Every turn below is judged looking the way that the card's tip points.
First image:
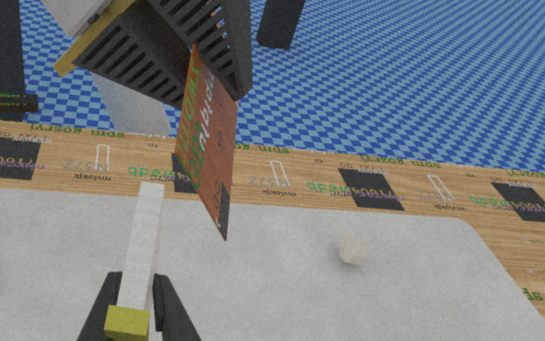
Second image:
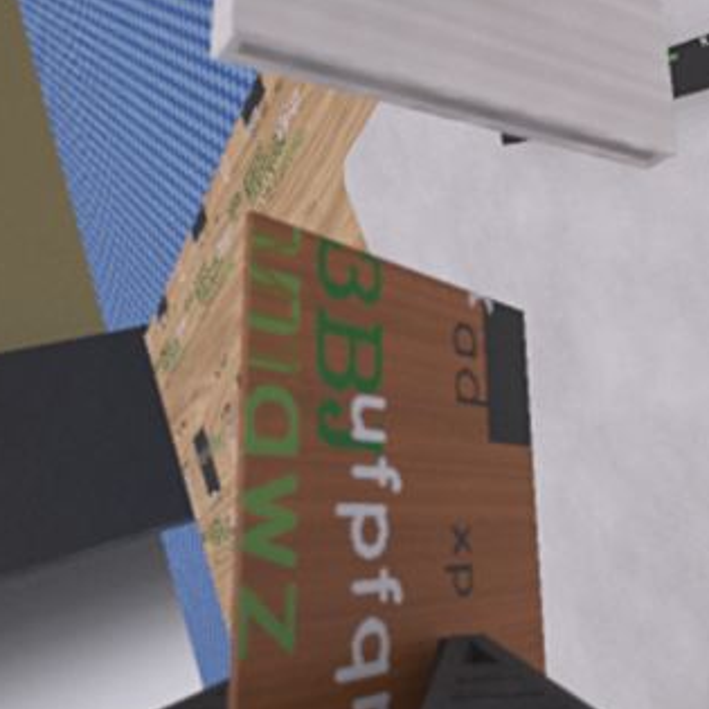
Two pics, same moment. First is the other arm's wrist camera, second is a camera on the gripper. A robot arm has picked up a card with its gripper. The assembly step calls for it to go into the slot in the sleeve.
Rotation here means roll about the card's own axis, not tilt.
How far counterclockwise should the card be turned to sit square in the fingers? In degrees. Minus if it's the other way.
-26
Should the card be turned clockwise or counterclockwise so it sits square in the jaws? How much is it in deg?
clockwise, 26°
